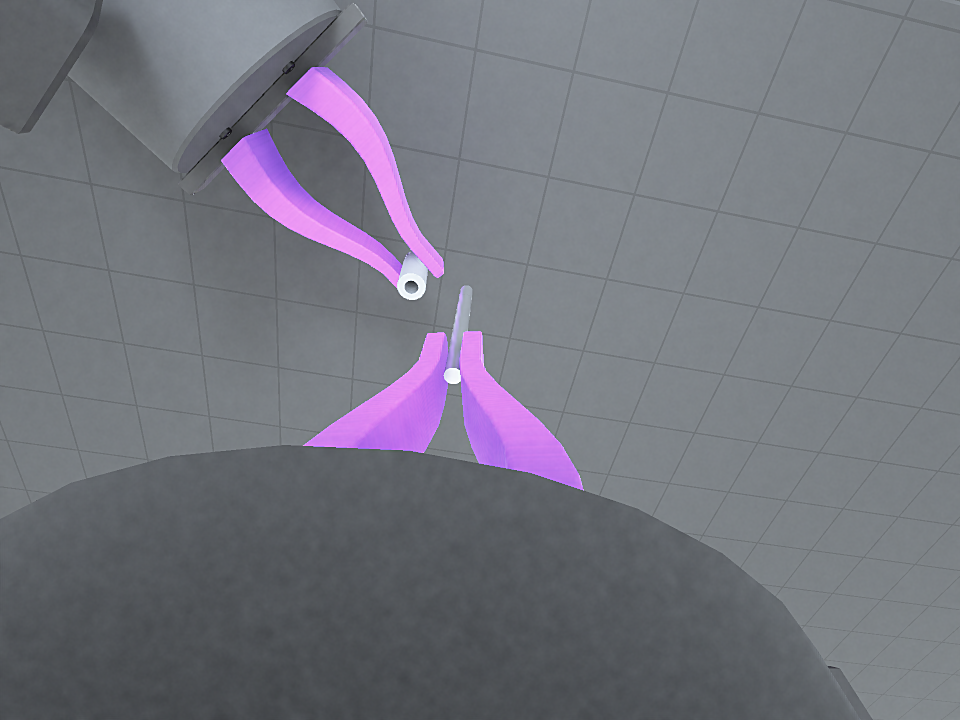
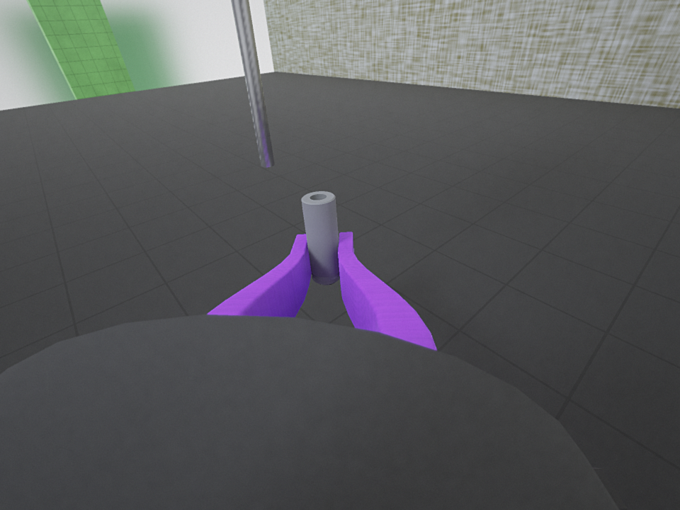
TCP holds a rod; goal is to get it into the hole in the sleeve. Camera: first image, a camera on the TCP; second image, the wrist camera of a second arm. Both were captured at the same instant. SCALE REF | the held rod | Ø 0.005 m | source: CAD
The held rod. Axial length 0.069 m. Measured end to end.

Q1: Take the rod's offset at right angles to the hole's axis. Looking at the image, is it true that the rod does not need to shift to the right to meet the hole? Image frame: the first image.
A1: Yes

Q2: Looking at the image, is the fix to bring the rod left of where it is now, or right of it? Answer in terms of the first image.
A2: The fix is to bring it left.

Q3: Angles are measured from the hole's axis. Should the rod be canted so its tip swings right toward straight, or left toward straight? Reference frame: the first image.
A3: Left

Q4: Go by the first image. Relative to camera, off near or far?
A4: Near

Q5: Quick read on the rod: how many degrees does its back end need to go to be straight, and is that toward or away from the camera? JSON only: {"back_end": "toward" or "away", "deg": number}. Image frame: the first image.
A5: {"back_end": "away", "deg": 2}

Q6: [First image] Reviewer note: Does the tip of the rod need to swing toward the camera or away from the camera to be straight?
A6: The tip needs to swing 2° toward the camera.
